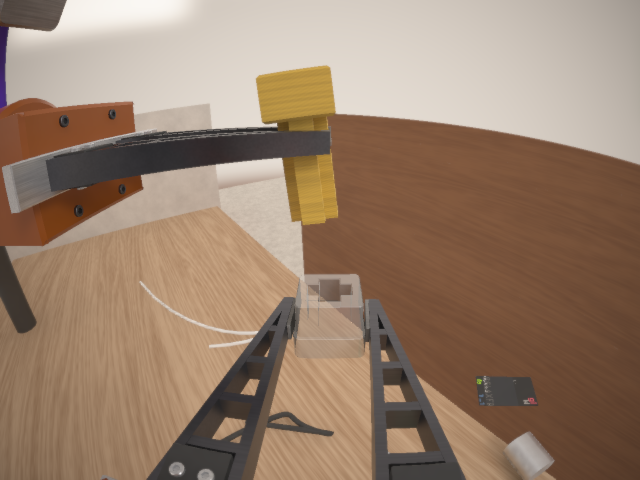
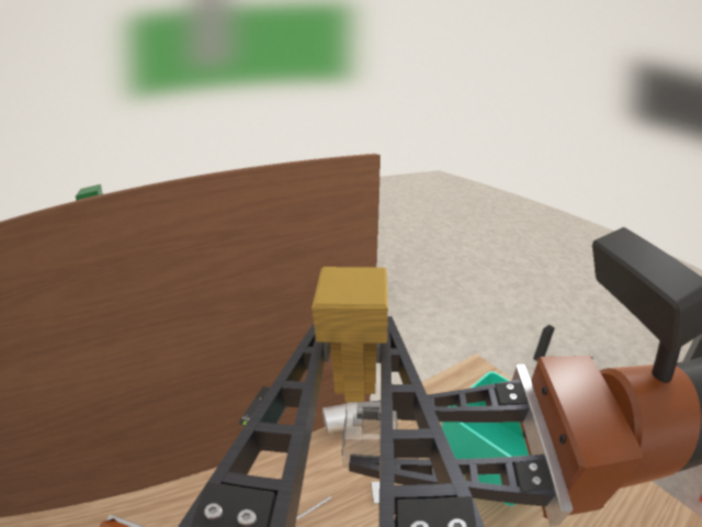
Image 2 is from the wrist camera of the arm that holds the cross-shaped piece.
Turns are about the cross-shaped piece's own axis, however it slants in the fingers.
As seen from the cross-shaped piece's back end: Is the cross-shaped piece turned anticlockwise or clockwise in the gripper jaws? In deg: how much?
0 deg
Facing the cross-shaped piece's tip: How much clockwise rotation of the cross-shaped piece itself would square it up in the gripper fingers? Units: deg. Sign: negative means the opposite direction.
0
